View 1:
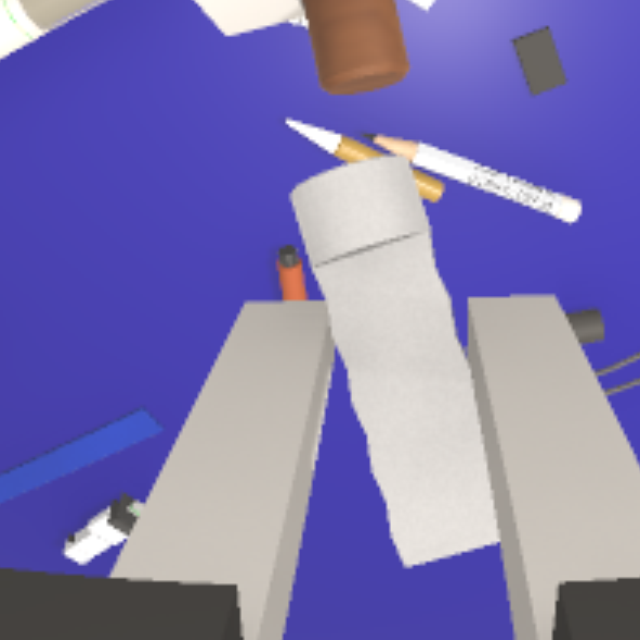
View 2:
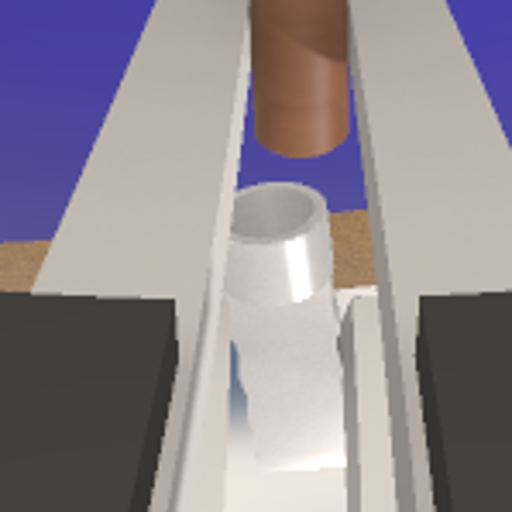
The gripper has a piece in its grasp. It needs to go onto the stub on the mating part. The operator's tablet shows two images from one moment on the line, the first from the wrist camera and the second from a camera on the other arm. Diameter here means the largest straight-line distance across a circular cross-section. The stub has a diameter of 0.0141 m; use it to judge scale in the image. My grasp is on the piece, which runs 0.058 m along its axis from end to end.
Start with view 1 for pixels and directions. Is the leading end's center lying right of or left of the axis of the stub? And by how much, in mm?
Left, 5 mm
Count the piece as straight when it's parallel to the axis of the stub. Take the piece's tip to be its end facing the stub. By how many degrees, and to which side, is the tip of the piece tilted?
6° to the left
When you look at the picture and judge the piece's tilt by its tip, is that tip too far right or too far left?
The tip is too far left.
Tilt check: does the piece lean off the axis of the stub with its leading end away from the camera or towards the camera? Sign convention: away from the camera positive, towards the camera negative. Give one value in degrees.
+5
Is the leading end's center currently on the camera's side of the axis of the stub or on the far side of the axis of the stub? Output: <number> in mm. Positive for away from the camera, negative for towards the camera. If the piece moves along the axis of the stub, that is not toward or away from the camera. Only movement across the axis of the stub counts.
-1
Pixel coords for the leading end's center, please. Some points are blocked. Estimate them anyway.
(348, 176)
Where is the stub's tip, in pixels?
(366, 84)
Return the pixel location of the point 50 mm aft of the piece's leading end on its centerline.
(446, 499)
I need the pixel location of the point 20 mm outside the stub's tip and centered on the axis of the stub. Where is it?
(393, 213)
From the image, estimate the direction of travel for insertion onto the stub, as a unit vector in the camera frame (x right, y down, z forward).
[-0.19, -0.98, 0.07]
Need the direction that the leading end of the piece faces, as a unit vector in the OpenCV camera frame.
[-0.28, -0.95, 0.16]
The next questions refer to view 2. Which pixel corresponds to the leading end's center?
(267, 211)
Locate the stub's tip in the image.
(301, 136)
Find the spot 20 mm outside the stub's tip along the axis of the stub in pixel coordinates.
(302, 239)
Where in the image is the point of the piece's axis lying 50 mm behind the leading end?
(301, 431)
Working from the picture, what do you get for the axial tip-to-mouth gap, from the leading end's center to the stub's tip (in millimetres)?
13 mm
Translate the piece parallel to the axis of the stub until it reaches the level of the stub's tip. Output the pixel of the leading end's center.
(265, 140)
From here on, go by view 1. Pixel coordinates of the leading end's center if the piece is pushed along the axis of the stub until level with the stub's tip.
(331, 90)
